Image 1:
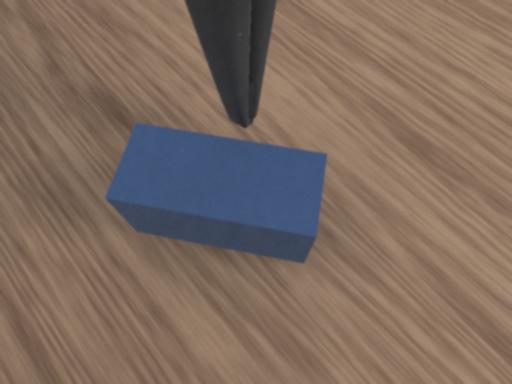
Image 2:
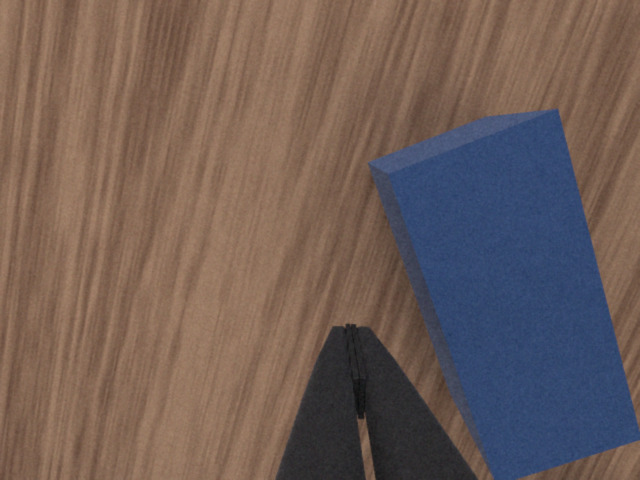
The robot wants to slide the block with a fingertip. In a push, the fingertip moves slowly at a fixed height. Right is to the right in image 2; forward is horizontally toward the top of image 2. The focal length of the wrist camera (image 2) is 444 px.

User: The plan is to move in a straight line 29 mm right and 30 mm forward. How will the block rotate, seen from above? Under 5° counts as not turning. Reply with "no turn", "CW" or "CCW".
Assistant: CW

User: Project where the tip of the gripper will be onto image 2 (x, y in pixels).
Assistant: [459, 237]
